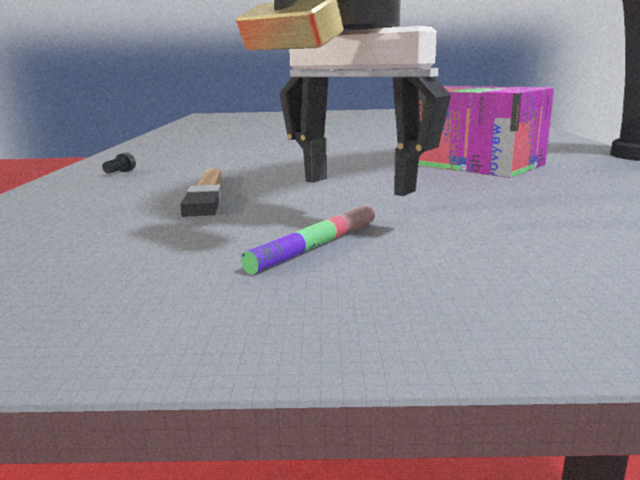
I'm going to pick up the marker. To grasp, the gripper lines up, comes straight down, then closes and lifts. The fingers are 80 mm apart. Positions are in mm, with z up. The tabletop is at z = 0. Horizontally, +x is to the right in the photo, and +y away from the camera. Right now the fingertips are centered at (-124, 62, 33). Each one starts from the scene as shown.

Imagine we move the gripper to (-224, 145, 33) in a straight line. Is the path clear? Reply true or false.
true

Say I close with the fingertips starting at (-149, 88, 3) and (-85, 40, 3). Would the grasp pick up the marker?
Yes.

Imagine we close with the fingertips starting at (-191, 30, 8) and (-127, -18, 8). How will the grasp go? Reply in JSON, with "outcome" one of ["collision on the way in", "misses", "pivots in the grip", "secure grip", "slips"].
{"outcome": "secure grip"}

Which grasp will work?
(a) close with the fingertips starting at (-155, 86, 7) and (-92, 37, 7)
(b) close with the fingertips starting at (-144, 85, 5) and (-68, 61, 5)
(a)

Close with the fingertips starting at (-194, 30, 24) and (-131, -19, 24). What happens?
The fingers miss it, and close on air.

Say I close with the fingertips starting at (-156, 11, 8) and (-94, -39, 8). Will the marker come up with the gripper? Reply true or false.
false

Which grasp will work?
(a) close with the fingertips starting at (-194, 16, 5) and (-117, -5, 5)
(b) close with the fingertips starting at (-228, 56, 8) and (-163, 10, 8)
(a)

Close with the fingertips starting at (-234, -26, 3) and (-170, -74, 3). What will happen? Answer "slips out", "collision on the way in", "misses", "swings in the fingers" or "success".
success

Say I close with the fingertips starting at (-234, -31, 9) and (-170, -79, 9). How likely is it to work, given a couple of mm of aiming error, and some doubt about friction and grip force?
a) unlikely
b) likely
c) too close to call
c

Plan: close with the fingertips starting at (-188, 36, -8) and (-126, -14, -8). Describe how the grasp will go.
A finger hits the table on the way in.
